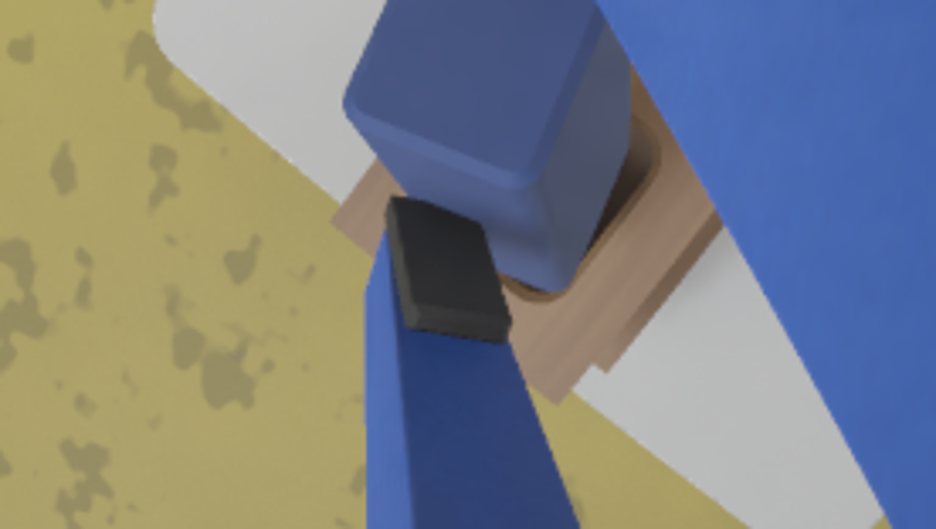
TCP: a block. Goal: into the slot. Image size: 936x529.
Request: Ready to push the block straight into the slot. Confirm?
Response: Not yet. Swing the block's tail end 9° to the left and 18° toward the bottom of the picture, pivoting on its tip. Turn it 16° clockwise, as seen from its tail end. Then slide it straight in.

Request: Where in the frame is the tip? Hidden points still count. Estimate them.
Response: x=538, y=191

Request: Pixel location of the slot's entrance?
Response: x=542, y=182

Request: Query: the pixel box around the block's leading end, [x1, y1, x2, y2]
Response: [450, 96, 624, 288]

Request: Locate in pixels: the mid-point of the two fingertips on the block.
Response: x=482, y=42

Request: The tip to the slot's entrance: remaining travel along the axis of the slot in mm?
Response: Hard to tell from nearly end-on: roughly 0 to 7 mm. A look from the side would settle it.

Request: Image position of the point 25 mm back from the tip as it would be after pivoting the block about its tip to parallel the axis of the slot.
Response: x=461, y=234

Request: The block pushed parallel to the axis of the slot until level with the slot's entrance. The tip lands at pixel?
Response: x=549, y=184

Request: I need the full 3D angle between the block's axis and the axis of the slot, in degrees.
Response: 20
